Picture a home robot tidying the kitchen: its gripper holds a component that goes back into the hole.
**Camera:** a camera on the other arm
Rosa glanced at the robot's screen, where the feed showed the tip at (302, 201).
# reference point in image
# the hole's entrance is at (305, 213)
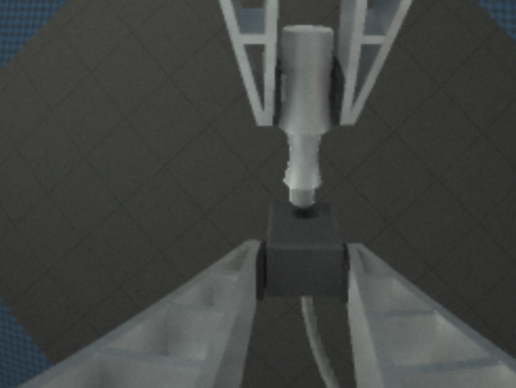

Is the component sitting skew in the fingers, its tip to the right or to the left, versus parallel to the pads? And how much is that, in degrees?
0°

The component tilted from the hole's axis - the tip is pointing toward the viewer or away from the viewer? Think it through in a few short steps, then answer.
If it were straight, the component would be seen about 70° from end-on
It's seen about 62° from end-on
Its rear end leans 70 - 62 = 8° toward the viewer, so its tip points away from the viewer
Final answer: away

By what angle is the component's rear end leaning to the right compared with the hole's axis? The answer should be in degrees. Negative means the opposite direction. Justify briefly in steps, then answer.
Tip at (302, 201)
50 mm back along its center line: (307, 44)
If it were straight, that would be at (306, 41)
The difference has a component of 1.1 px to the right
At about 3.44 px/mm, that's 1.1 / 3.44 = 0.3 mm
Its rear end leans asin(0.3 / 50) = 0° that way
Final answer: 0

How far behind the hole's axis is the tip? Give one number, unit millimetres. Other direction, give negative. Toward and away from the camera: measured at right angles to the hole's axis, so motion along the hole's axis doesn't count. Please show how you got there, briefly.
Tip at (302, 201), hole at (305, 213)
Gap along the axis ≈ 2.2 mm
Pushed straight in, it lands at (301, 208)
Its miss has a component of 5.3 px away from the viewer
Scale that way ≈ 1.16 px/mm
Offset = 5.3 / 1.16 = 4.6 mm
Final answer: +4.6
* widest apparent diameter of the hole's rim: 27 px
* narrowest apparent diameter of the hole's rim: 10 px
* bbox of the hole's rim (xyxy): [292, 208, 319, 218]
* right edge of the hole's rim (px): (319, 213)
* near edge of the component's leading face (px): (301, 207)
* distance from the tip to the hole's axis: 4.7 mm
